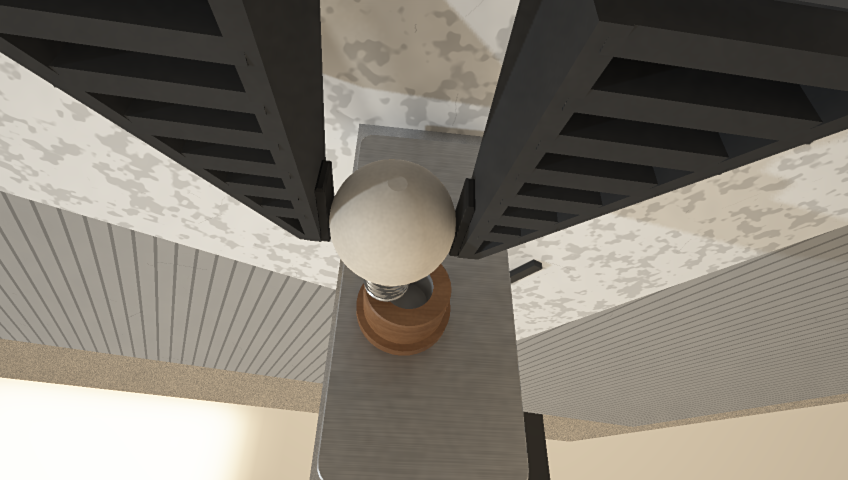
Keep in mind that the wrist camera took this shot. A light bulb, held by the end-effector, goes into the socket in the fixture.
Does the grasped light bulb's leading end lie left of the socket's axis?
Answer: Yes

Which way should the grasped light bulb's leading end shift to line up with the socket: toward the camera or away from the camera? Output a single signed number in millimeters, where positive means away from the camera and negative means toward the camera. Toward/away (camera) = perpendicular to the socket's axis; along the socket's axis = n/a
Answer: +1.1

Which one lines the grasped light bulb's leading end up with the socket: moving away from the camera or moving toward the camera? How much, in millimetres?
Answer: Away, 1.1 mm

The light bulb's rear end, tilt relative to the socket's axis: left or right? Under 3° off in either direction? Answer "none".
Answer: none

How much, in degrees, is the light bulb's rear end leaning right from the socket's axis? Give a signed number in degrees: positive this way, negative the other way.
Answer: 0

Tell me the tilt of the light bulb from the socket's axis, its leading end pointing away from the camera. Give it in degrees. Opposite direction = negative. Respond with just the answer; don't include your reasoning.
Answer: 0

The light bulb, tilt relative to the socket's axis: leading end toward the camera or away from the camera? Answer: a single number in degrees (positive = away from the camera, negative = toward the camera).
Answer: 0

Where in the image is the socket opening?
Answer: (408, 285)

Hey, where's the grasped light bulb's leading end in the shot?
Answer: (386, 281)

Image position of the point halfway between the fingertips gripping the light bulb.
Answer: (391, 235)

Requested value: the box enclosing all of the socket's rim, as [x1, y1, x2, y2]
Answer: [382, 263, 433, 309]

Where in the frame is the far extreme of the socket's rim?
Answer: (411, 263)

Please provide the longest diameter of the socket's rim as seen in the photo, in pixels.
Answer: 51 px

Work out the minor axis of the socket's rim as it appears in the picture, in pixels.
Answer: 46 px

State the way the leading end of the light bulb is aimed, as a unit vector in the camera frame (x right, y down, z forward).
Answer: [-0.11, 0.52, 0.84]

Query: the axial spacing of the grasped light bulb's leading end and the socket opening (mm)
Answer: 2.4 mm

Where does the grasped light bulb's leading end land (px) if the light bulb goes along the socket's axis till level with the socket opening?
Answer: (385, 285)

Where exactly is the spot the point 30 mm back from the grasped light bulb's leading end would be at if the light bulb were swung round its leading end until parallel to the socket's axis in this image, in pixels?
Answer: (394, 214)
